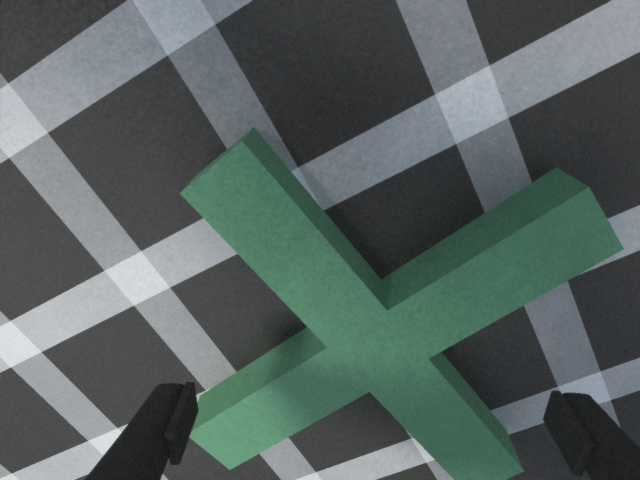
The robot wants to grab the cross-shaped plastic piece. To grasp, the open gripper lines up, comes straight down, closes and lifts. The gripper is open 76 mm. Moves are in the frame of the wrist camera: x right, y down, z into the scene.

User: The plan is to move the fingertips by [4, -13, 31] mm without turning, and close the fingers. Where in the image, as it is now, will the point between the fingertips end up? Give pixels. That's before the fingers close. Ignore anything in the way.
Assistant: [372, 314]

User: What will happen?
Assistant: It's held firmly, and lifts cleanly.
